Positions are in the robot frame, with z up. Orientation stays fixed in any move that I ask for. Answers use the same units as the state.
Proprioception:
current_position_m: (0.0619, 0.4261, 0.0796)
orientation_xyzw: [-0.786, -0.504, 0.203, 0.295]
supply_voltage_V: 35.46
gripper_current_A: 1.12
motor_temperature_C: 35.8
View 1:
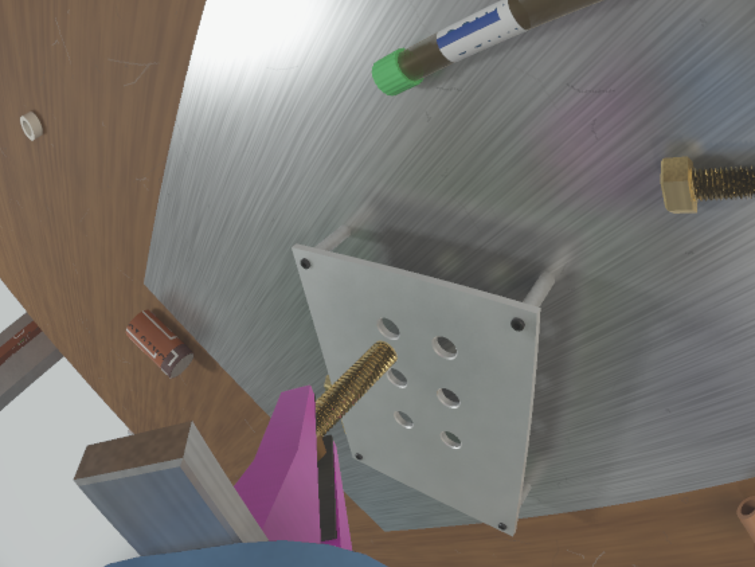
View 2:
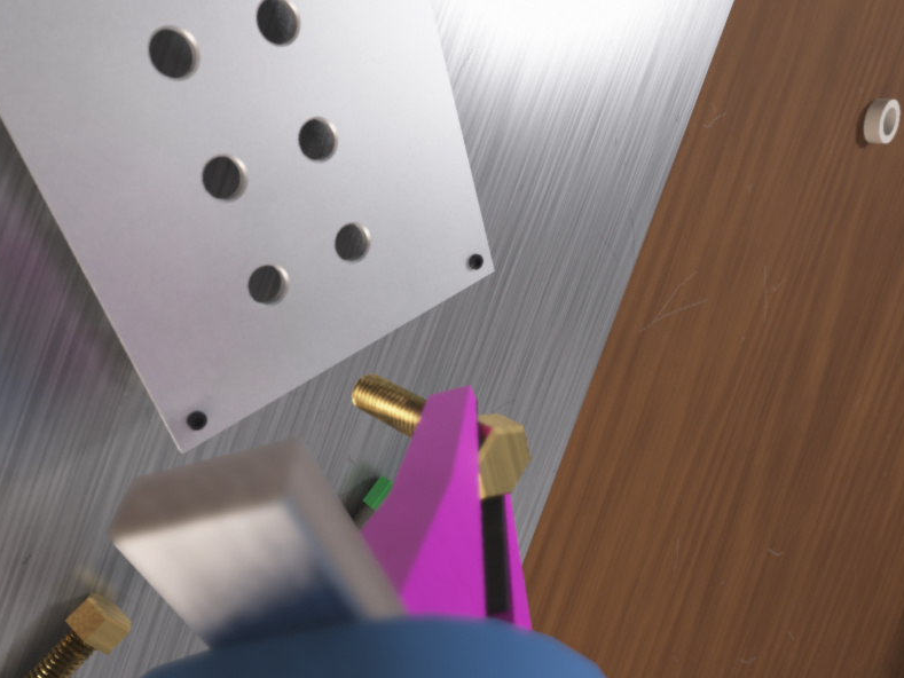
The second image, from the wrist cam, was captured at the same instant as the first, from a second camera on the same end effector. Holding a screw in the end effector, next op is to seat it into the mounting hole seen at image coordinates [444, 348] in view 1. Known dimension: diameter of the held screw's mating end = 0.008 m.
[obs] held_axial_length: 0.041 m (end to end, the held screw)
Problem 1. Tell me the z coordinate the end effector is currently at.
0.0796
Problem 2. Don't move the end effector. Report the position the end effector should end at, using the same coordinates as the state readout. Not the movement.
(0.0619, 0.4261, 0.0796)
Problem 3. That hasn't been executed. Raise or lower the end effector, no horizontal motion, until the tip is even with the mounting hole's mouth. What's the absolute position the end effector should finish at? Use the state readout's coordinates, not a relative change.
(0.0619, 0.4261, 0.0532)
